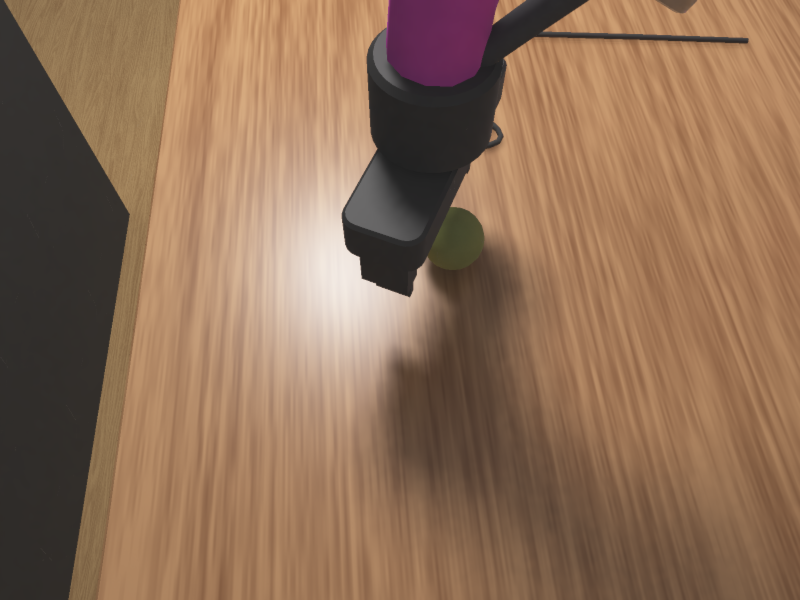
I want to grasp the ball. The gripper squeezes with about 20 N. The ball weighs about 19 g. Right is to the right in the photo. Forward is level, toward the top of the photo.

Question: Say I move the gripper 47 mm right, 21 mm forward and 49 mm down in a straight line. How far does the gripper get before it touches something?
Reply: About 58 mm
